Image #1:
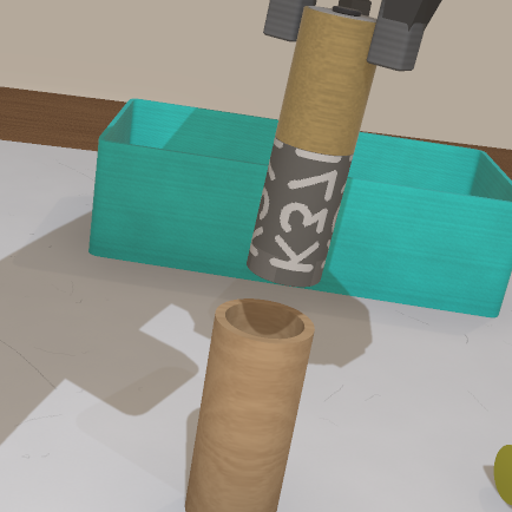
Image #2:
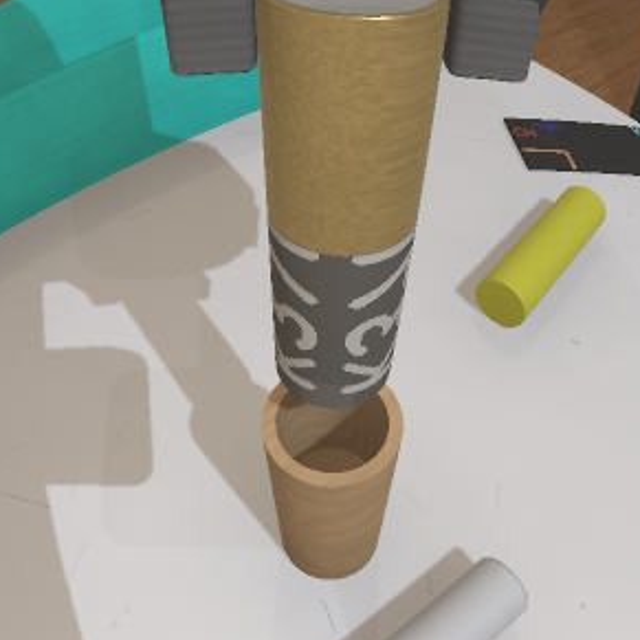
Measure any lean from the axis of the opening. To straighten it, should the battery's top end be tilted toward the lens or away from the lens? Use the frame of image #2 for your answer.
Toward the lens, 2.4 degrees.
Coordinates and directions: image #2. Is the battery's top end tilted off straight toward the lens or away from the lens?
Away from the lens, 2.4 degrees.
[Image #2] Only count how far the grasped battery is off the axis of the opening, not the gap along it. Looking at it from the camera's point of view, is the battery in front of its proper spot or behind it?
behind
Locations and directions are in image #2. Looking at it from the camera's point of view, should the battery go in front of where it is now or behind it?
front
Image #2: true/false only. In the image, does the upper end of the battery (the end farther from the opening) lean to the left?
false
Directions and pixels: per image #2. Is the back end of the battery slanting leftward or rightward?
It slants rightward.
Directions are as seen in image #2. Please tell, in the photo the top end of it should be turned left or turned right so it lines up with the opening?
left
